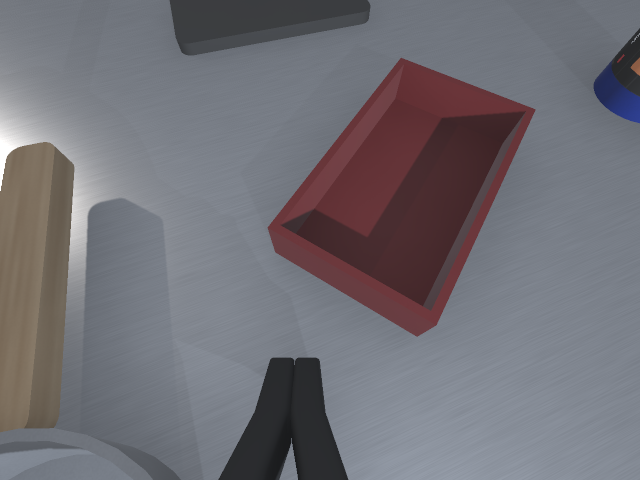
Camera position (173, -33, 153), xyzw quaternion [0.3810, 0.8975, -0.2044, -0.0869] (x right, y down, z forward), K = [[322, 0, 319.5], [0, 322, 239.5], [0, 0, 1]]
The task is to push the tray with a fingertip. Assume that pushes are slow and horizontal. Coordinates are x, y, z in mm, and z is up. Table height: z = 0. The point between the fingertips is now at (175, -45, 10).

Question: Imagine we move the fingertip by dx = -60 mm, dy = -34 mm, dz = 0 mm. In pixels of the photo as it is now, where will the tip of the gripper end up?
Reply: (333, 230)

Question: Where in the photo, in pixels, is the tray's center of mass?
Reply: (405, 184)

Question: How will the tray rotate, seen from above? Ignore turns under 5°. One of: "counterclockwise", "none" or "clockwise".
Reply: clockwise
